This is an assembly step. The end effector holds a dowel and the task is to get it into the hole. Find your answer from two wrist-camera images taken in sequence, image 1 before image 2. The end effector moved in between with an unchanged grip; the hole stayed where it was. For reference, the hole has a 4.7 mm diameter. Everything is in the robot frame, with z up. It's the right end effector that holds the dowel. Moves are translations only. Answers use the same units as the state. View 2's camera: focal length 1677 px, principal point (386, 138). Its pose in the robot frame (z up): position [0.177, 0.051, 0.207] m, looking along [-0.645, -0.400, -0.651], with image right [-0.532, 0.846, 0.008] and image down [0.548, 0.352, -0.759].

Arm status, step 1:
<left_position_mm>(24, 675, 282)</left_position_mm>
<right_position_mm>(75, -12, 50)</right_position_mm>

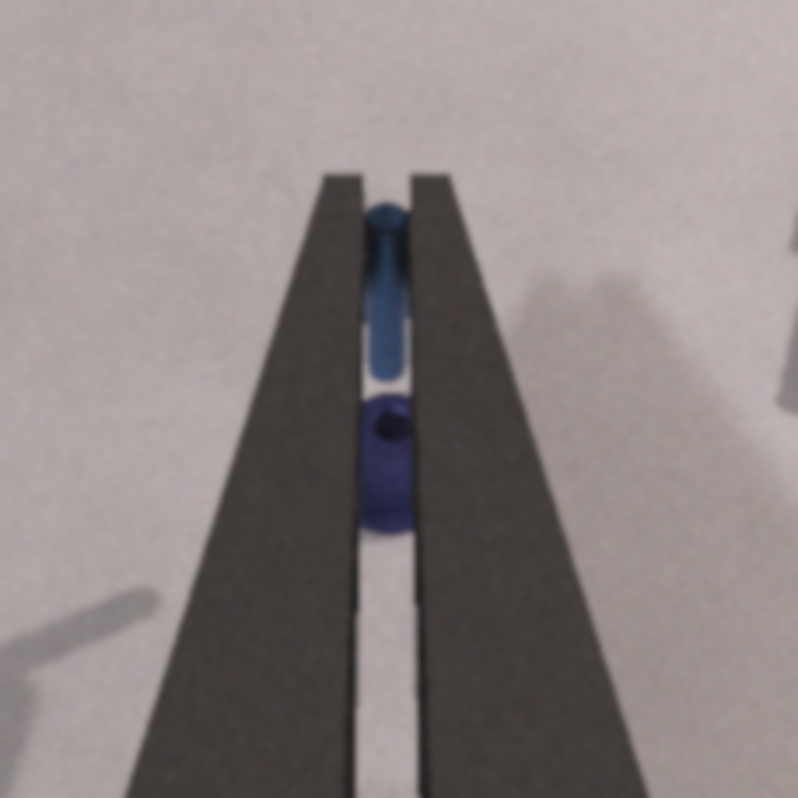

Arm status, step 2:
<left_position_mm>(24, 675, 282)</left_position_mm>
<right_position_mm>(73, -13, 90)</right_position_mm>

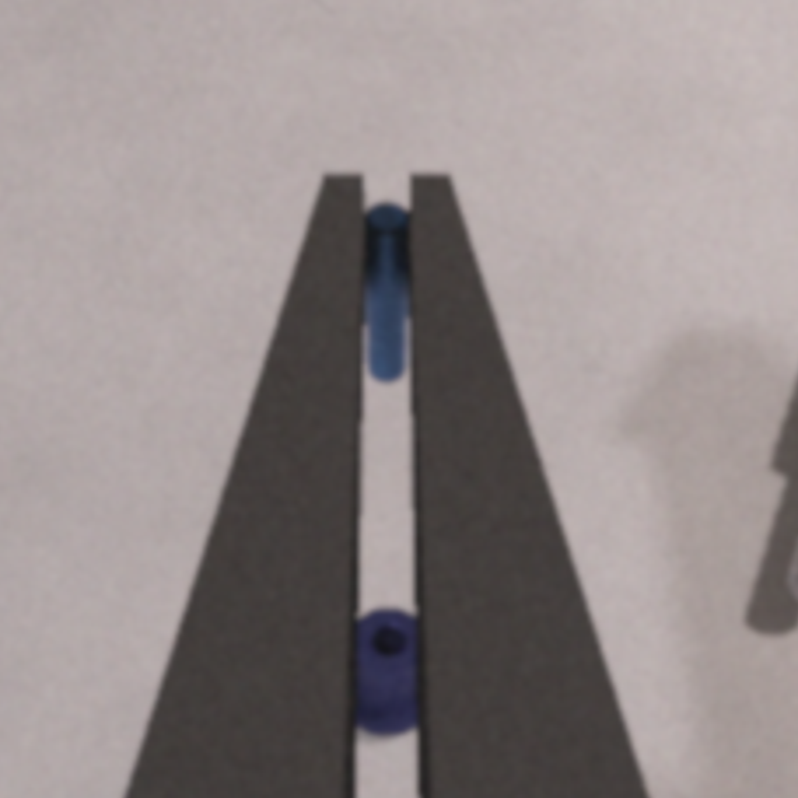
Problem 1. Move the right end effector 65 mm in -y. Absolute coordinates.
(73, -78, 90)
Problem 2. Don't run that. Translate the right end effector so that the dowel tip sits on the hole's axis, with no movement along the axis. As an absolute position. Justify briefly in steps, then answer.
Now at (73, -13, 90)
Move by (-2, 0, 0)
x: 73 - 2 = 71
y: -13 + 0 = -13
z: 90 + 0 = 90
Final answer: (71, -13, 90)
